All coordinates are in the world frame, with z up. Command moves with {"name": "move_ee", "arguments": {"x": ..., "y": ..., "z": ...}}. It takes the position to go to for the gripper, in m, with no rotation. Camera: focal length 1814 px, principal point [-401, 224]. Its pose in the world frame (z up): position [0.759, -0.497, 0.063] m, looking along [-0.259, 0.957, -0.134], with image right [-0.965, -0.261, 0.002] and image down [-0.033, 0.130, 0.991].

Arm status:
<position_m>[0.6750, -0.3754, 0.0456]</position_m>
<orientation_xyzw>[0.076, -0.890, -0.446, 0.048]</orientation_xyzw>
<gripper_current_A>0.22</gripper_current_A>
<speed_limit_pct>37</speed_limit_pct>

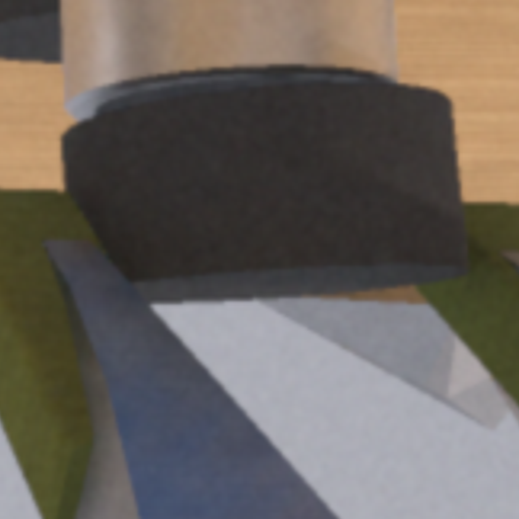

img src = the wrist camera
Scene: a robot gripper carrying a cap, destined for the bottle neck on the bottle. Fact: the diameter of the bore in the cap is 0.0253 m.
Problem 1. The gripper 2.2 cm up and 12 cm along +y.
{"name": "move_ee", "arguments": {"x": 0.6750, "y": -0.2554, "z": 0.0676}}
